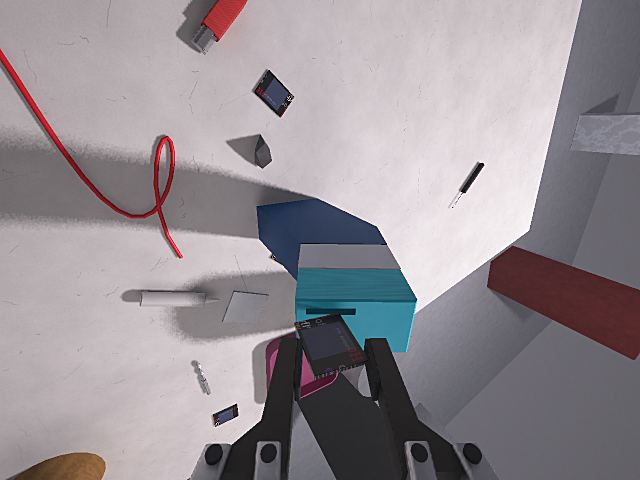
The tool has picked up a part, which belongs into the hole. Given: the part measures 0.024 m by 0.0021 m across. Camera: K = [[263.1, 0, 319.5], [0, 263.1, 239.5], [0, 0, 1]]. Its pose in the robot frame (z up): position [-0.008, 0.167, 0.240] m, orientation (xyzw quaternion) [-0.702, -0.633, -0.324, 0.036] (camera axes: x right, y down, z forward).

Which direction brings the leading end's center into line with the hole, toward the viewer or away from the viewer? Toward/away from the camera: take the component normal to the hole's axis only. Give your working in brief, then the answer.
Leading end at [317, 318], hole at [330, 311]
Gap along the axis ≈ 3.9 mm
Pushed straight in, it lands at [317, 313]
Its miss has a component of 1.6 px away from the viewer
Scale that way ≈ 1.54 px/mm
Offset = 1.6 / 1.54 = 1.0 mm
Answer: toward
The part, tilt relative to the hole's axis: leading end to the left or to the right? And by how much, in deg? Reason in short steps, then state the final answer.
Leading end at [317, 318]
30 mm back along its center line: [340, 365]
If it were straight, that would be at [317, 369]
The difference has a component of 23.7 px to the right
At about 2.46 px/mm, that's 23.7 / 2.46 = 9.6 mm
Its rear end leans asin(9.6 / 30) = 19° that way, so its leading end points to the left
Answer: left, 19°
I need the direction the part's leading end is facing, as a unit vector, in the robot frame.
[0.01, 0.19, -0.98]
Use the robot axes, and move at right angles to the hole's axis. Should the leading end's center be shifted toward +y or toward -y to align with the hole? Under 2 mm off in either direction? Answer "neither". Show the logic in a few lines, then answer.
Move to the right ≈ 7.2 mm, along [-0.05, 0.87, 0.49]
Move away from the viewer ≈ -1.0 mm, along [1.00, 0.04, 0.03]
y: 7.2 × 0.87 + -1.0 × 0.04 = 6.2 mm
Answer: +y
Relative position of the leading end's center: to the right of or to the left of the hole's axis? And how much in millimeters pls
left, 7.2 mm
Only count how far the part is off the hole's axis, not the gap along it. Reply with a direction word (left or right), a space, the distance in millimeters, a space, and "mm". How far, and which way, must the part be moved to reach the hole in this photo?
right 7.2 mm
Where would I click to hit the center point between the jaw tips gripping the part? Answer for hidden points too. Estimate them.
[333, 346]
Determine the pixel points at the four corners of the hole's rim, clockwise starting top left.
[305, 308], [356, 308], [355, 314], [305, 314]
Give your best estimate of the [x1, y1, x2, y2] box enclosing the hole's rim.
[305, 308, 356, 314]
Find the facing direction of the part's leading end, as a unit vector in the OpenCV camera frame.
[-0.33, -0.38, 0.86]
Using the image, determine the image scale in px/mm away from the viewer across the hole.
1.5
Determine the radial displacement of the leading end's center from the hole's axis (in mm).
7.3 mm
